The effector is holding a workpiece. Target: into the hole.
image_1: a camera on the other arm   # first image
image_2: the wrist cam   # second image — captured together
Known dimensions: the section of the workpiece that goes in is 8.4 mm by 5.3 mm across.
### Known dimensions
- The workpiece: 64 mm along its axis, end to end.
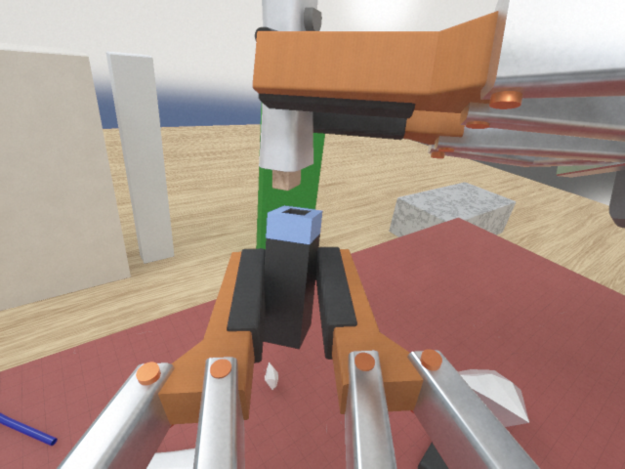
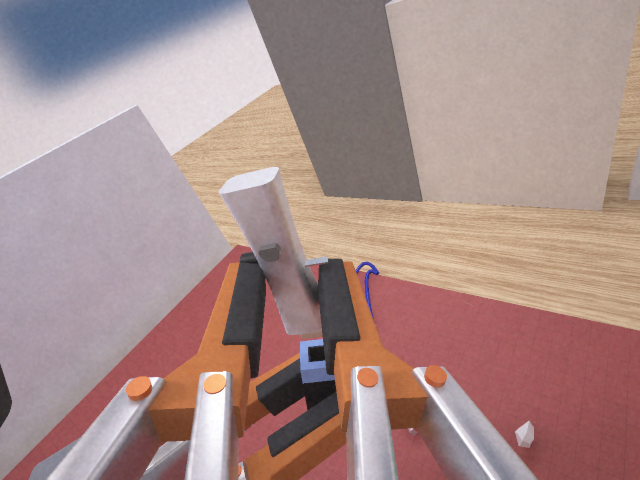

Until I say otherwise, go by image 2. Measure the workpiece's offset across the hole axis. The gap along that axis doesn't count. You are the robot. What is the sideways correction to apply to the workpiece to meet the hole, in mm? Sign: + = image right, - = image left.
+2 mm
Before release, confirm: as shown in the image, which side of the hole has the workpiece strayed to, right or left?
Left
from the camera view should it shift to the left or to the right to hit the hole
to the right
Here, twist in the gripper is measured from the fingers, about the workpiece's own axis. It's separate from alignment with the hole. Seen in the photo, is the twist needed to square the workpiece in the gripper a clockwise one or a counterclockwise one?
It's a counterclockwise twist.
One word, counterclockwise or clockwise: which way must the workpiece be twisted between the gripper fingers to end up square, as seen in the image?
counterclockwise
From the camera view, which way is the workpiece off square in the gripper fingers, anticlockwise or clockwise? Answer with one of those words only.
clockwise
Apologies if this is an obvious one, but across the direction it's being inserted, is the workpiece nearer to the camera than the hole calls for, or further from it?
further
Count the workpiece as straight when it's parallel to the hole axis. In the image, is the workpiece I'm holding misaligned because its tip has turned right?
Yes
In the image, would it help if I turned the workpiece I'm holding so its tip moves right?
No
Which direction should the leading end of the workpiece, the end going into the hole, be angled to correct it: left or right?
left
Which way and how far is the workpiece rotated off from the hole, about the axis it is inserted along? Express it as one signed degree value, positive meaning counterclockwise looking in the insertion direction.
-10°
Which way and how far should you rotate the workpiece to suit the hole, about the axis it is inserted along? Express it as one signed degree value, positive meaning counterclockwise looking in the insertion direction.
+10°
